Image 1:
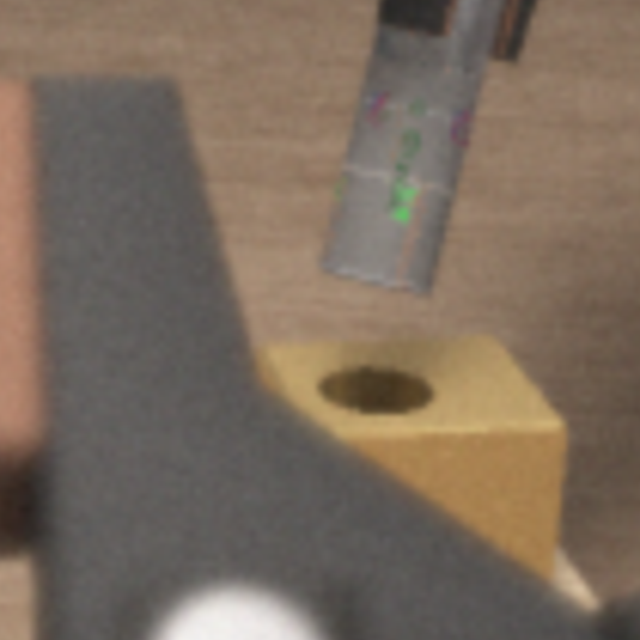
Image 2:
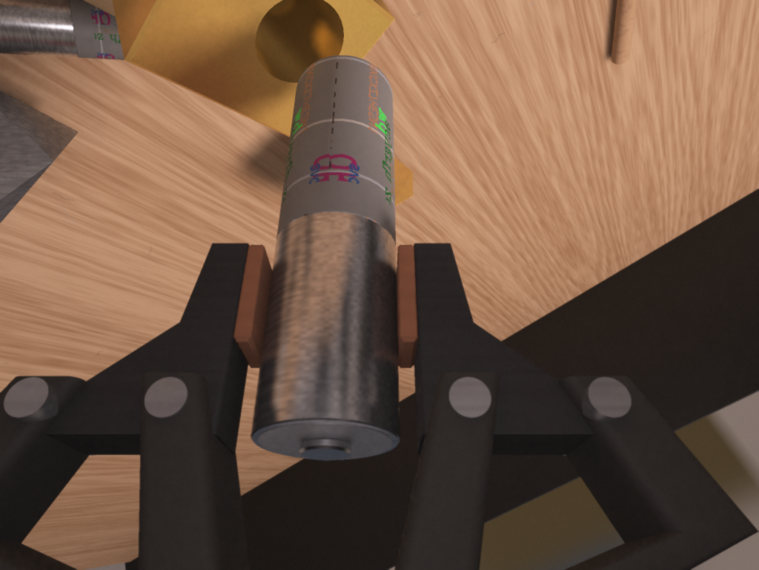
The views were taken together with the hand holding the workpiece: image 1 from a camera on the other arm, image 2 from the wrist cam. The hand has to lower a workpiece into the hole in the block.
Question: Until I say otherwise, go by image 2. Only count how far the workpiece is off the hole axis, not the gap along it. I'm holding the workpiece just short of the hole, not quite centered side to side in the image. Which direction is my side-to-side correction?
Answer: Leftward.
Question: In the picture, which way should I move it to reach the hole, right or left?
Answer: left
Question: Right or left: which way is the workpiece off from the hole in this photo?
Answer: It's off to the right.
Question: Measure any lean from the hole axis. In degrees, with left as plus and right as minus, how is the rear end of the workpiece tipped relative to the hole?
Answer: +20°
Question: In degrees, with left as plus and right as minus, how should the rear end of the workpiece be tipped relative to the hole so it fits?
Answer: -20°
